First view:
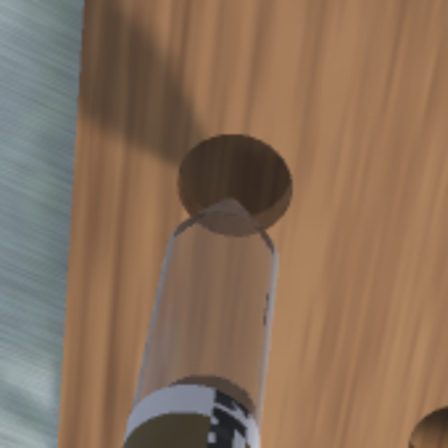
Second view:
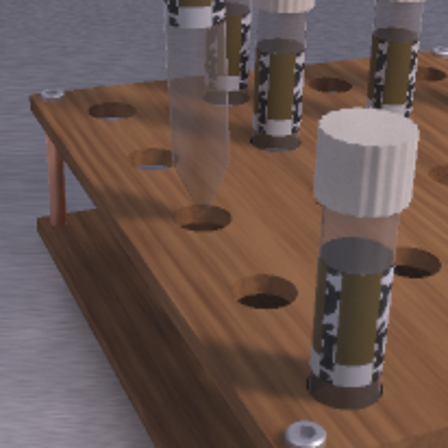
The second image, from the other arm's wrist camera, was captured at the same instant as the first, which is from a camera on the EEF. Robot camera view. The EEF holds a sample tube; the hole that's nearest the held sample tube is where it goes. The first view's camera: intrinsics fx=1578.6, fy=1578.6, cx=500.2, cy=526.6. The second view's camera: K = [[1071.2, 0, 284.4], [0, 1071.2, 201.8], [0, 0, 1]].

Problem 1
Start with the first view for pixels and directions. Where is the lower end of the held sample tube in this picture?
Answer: (230, 210)
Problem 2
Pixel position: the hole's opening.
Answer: (235, 186)
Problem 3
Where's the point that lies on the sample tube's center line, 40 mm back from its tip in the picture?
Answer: (198, 406)
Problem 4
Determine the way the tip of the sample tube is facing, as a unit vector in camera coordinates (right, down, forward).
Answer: [-0.05, -0.65, 0.76]
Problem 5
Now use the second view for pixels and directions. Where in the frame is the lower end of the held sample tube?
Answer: (203, 206)
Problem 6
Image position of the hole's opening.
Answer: (202, 217)
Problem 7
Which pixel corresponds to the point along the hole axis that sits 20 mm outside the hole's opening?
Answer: (203, 139)
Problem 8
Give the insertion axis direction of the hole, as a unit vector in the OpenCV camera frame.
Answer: [-0.05, 0.89, 0.44]
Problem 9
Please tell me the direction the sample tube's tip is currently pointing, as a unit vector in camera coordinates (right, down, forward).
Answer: [0.00, 0.88, 0.48]
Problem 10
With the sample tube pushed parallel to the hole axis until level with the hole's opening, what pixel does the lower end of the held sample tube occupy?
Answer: (202, 220)
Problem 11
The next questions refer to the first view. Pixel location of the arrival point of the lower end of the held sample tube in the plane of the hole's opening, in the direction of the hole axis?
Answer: (230, 195)
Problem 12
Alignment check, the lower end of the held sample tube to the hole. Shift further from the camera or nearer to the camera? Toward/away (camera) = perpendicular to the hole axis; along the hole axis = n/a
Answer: Nearer
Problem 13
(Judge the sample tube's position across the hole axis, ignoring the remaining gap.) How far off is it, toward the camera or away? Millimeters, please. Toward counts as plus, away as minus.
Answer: -1.3 mm
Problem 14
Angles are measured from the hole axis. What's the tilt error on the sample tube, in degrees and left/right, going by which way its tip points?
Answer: 4° right
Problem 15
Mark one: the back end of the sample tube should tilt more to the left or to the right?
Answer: right
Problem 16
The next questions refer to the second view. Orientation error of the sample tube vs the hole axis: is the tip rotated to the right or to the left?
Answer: Right
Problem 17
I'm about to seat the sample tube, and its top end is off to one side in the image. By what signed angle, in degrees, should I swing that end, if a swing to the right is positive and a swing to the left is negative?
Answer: 3°
